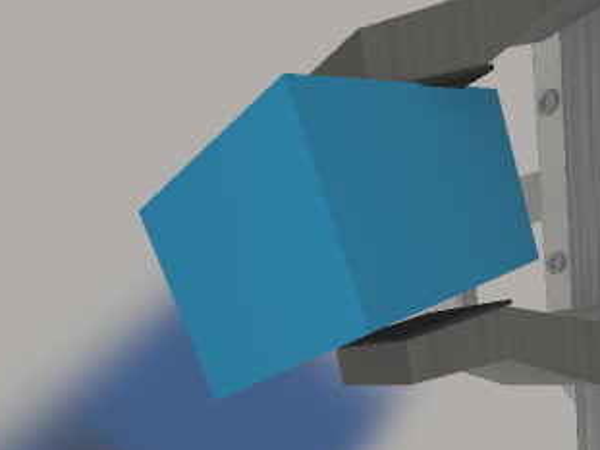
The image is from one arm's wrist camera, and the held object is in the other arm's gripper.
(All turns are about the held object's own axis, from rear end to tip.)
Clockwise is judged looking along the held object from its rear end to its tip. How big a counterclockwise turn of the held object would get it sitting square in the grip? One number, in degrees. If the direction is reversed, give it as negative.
10
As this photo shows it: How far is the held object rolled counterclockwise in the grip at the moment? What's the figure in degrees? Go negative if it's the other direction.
10
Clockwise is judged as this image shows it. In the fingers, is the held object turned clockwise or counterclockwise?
Counterclockwise
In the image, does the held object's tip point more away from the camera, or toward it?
Toward
